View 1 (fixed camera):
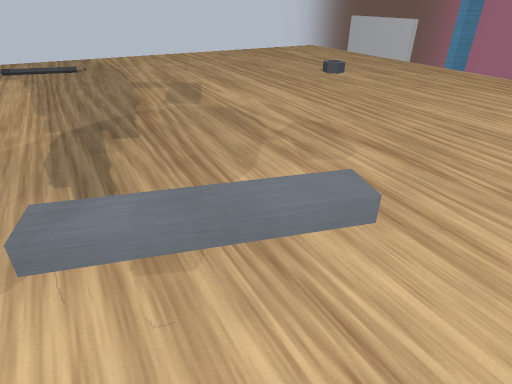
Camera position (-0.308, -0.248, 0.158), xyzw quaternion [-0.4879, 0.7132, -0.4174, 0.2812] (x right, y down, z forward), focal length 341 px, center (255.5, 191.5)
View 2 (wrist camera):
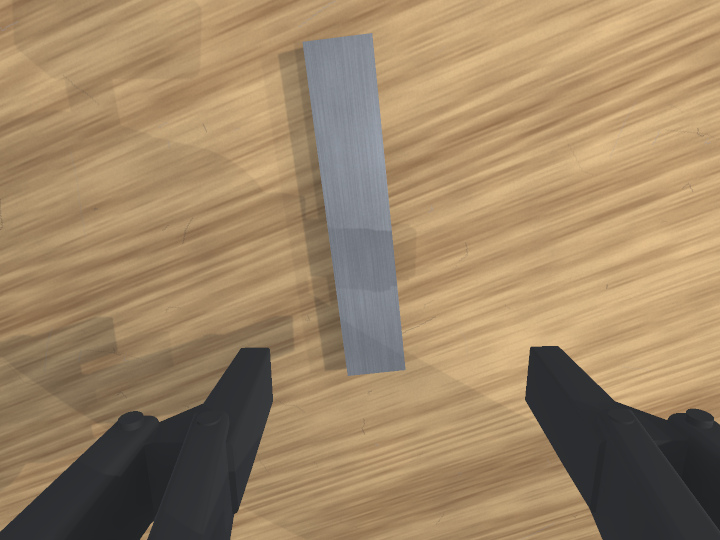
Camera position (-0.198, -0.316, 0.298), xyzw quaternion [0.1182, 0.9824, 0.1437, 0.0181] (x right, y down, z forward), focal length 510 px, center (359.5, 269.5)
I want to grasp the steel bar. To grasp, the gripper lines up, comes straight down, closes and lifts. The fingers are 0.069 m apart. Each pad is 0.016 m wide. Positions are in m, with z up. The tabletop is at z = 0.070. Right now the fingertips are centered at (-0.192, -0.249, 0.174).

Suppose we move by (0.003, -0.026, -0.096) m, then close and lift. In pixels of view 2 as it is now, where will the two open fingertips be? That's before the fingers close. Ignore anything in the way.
(285, 218) and (443, 217)

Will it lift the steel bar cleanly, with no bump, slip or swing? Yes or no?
Yes
